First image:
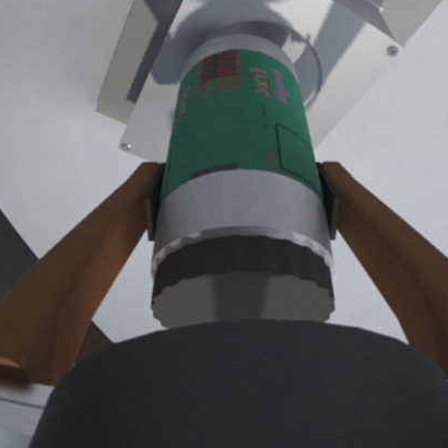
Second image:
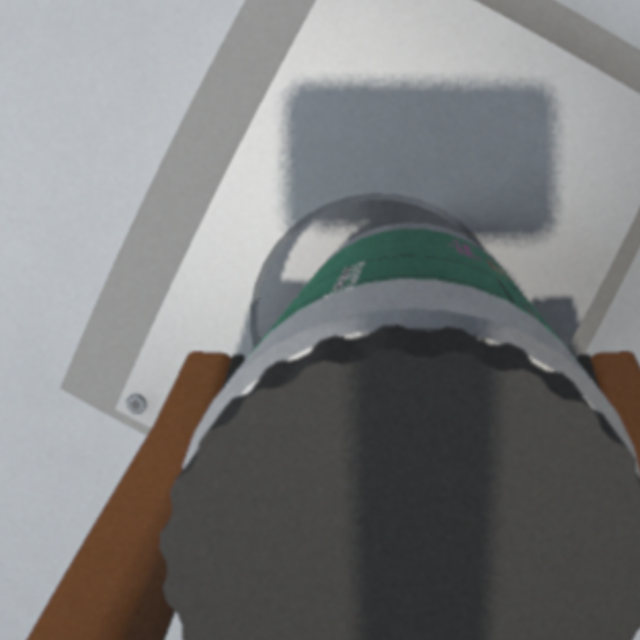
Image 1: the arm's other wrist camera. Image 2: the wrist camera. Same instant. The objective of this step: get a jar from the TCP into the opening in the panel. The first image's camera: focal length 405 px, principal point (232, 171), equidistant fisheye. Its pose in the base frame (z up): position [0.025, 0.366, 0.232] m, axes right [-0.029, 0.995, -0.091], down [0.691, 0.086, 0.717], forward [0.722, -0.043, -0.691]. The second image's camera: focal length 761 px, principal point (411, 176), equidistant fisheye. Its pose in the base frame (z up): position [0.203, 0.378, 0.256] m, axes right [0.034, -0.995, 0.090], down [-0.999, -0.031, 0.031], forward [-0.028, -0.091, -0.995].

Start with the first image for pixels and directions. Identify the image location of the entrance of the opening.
(255, 79)

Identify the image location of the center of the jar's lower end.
(239, 84)

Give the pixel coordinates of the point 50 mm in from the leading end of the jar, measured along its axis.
(240, 144)

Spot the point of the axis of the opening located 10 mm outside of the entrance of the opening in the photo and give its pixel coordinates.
(254, 88)

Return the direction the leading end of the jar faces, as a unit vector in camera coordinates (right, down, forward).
[0.00, -0.72, 0.69]

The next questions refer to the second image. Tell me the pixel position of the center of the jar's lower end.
(411, 333)

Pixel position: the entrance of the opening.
(379, 322)

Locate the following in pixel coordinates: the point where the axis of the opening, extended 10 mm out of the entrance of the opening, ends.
(380, 330)

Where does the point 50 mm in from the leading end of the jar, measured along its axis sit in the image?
(411, 386)

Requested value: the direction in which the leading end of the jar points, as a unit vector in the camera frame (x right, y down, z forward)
[0.00, -0.03, 1.00]

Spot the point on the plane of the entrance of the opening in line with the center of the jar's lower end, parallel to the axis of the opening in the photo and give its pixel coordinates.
(408, 327)

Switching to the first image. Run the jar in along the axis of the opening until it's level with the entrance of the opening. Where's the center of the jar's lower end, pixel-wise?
(240, 75)

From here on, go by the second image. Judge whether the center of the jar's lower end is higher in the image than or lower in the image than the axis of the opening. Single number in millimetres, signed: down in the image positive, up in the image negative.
1.6

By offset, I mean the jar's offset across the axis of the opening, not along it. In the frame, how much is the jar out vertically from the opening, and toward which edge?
1.6 mm, toward the bottom edge

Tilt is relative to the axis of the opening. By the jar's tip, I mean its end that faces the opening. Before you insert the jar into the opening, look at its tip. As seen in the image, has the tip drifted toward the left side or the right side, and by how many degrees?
The right side, 5.2 degrees
